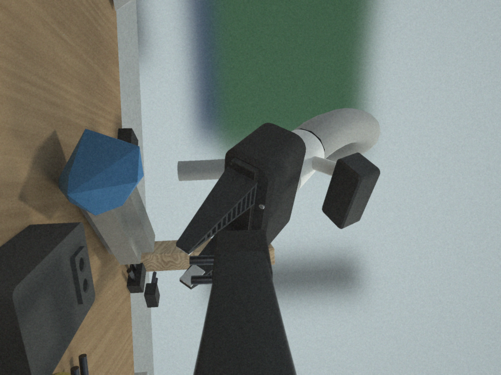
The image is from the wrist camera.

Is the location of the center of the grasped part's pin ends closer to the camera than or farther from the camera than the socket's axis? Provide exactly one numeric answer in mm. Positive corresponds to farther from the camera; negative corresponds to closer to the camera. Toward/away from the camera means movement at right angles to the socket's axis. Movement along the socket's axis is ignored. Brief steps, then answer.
Tip at (190, 270), socket at (84, 274)
Gap along the axis ≈ 53.5 mm
Pushed straight in, it lands at (86, 276)
Its miss has a component of 1.6 px farther from the camera
Scale that way ≈ 0.78 px/mm
Offset = 1.6 / 0.78 = 2.1 mm
Answer: 2.1
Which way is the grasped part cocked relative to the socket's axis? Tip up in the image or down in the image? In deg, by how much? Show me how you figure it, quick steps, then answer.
Tip at (190, 270)
10 mm back along its center line: (209, 269)
If it were straight, that would be at (209, 269)
The difference has a component of 0.5 px down in the image
At about 1.94 px/mm, that's 0.5 / 1.94 = 0.3 mm
Its rear end leans asin(0.3 / 10) = 2° that way, so its tip points up in the image
Answer: Up, 2 degrees
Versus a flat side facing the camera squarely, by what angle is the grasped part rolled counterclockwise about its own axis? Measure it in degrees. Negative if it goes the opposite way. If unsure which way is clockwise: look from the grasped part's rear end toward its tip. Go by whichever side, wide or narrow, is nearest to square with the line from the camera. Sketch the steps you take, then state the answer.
Across its tip, its midline runs from (189, 256) to (191, 283)
Square to the camera, that would run from (190, 254) to (190, 286)
So it's rolled about 33° counterclockwise
Answer: 33
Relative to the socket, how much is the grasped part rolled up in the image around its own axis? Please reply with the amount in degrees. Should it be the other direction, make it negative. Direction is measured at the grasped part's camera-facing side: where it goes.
-3
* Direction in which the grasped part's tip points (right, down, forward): [-1.00, 0.02, -0.03]
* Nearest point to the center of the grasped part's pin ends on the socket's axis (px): (190, 268)
